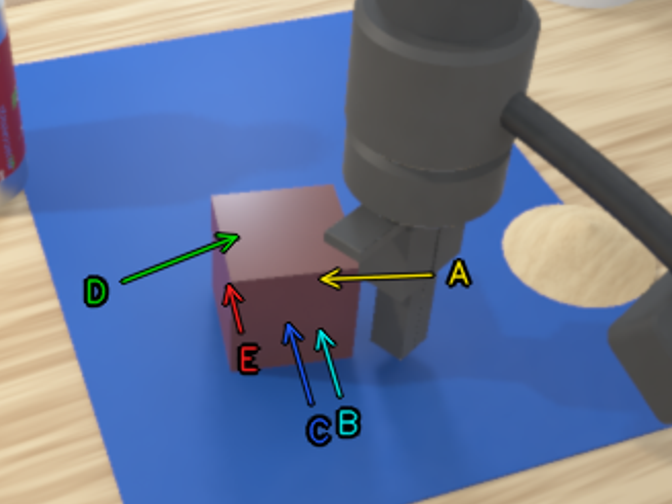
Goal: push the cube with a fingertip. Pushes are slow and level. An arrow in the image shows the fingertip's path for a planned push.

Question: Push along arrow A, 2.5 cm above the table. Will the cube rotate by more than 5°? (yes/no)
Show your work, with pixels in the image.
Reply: The push goes from [431, 275] to [322, 279].
In the image, it goes mostly left.
The center of mass is at [282, 277].
The push's line passes through the center of mass.
Pushing left, through the center of mass, slides it with almost no turn.
Answer: no
